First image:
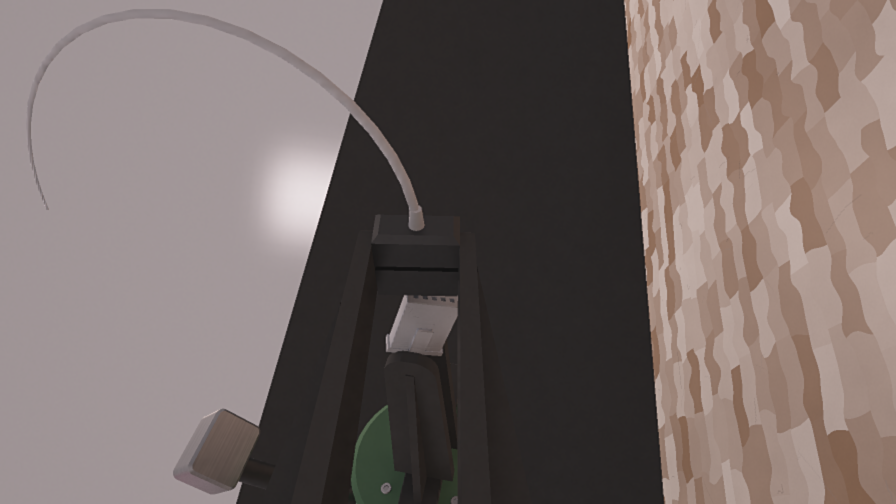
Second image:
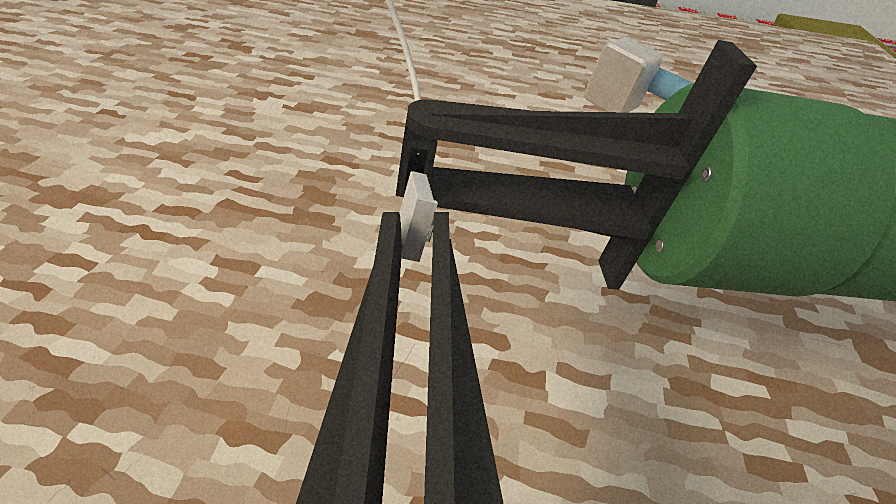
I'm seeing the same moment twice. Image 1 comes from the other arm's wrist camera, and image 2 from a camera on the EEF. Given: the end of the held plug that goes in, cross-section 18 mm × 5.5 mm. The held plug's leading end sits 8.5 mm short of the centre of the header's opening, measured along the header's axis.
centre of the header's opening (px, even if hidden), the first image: (418, 281)
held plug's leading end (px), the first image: (434, 298)
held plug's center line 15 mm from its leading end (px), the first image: (421, 327)
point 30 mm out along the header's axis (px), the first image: (421, 335)
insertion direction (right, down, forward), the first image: [0.01, -0.67, -0.74]
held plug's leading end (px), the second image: (411, 197)
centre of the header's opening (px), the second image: (415, 171)
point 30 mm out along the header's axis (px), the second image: (408, 229)
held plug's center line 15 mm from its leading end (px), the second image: (415, 216)
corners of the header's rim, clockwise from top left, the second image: (410, 147), (427, 149), (420, 193), (403, 191)
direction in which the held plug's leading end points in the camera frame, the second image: [-0.13, -0.48, 0.87]
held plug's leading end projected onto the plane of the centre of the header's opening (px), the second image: (413, 182)
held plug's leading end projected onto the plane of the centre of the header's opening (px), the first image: (434, 281)

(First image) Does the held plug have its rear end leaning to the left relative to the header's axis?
yes

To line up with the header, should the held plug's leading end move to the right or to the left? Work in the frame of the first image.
left

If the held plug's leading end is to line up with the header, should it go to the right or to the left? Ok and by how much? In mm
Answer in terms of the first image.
4.6 mm left

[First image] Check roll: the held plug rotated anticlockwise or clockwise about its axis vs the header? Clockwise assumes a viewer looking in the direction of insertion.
clockwise

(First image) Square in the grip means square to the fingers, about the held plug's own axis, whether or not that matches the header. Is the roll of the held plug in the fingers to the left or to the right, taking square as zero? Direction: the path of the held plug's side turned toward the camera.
right

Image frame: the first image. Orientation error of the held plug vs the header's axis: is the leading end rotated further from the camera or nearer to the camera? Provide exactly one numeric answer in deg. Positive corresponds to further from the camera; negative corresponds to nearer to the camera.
+5

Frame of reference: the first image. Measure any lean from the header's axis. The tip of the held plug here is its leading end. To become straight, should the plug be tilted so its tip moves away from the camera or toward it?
It should be tilted so its tip moves toward the camera.

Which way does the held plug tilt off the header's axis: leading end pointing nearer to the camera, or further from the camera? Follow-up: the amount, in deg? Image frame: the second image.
16 deg further

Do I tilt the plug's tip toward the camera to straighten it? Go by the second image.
Yes.

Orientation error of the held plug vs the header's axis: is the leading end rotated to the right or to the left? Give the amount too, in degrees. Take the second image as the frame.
7 deg left
